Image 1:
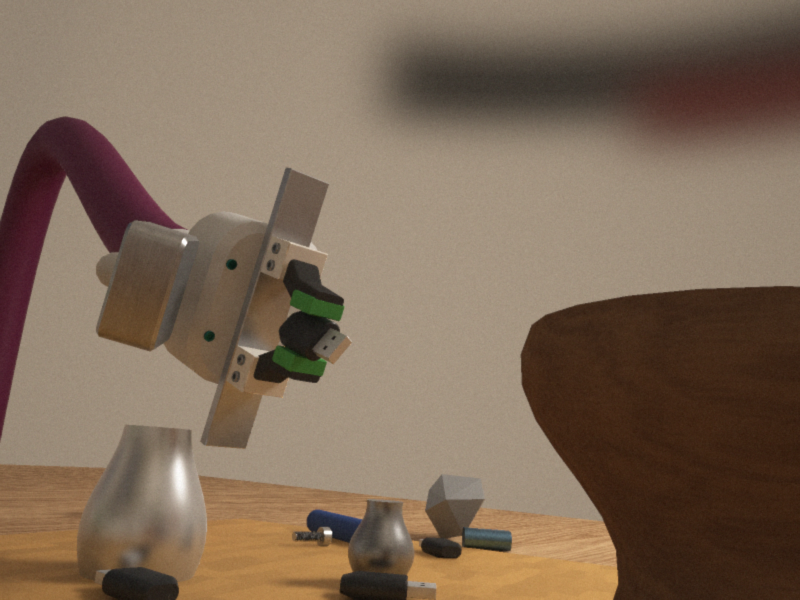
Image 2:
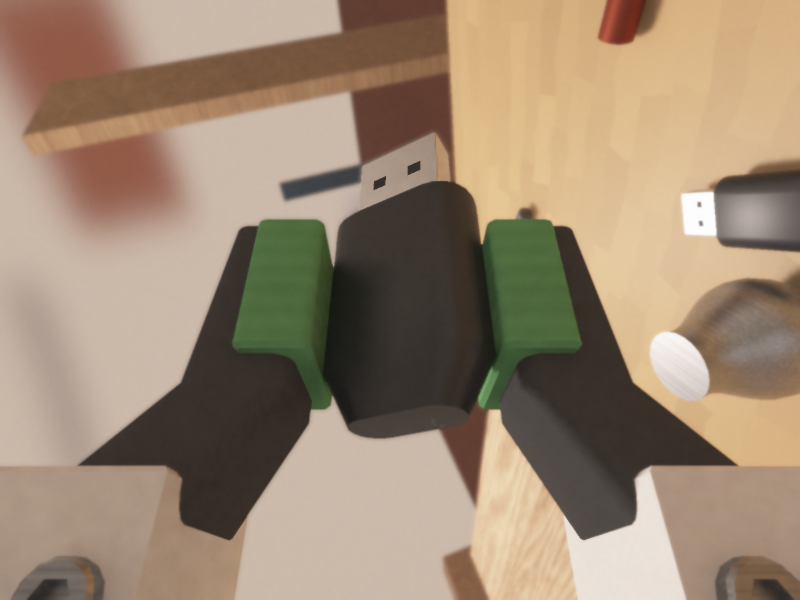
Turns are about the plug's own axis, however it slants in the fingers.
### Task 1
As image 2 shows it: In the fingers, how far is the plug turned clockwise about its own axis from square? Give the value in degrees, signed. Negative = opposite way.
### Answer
-29
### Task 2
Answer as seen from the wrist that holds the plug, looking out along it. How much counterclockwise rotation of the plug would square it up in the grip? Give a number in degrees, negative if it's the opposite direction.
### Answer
-29
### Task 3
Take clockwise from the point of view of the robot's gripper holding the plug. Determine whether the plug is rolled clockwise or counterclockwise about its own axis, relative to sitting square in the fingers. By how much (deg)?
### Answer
counterclockwise, 29°
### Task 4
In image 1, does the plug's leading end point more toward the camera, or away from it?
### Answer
toward
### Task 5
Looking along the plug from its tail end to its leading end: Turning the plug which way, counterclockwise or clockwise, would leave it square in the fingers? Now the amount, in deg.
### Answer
clockwise, 29°
